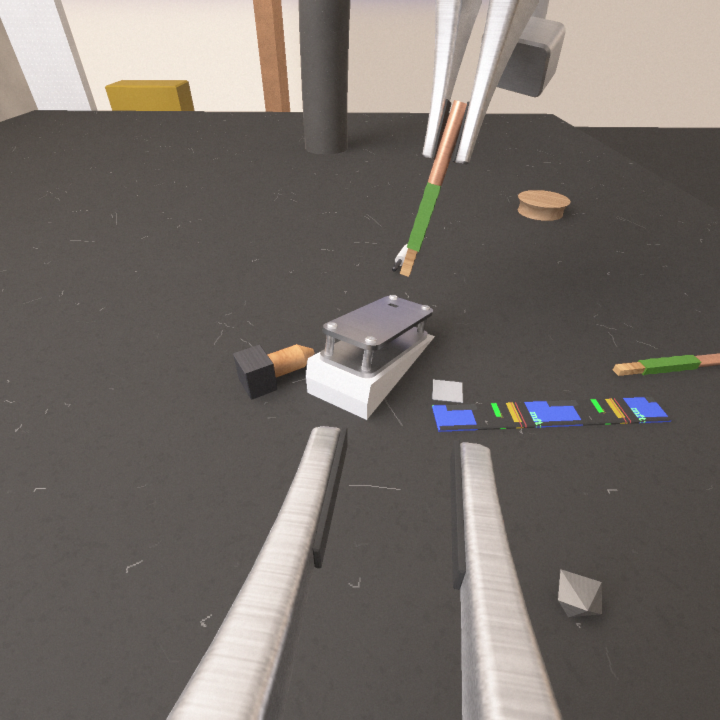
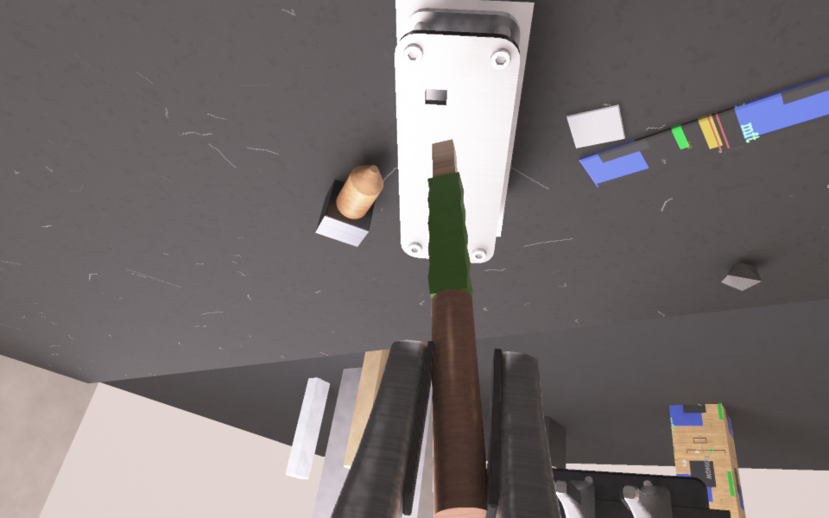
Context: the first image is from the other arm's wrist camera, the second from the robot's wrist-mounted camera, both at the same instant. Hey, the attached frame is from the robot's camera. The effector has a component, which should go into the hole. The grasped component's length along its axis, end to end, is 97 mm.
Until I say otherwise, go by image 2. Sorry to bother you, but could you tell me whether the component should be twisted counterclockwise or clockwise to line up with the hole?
Clockwise
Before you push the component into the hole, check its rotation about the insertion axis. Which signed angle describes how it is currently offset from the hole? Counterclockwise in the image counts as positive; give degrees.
+15°
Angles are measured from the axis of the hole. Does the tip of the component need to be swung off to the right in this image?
Yes.
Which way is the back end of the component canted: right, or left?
It's canted right.
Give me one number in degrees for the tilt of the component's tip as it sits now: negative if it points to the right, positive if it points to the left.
+7°
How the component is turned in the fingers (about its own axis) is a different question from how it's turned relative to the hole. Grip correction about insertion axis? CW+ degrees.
+15°
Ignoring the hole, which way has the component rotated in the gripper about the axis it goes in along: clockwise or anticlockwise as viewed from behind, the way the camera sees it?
anticlockwise
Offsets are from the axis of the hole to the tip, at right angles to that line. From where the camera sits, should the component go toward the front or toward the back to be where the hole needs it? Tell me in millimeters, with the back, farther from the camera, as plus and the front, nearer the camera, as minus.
-1.8 mm
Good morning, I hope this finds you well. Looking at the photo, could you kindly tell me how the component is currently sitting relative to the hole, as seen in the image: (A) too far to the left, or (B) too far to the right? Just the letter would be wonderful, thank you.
B
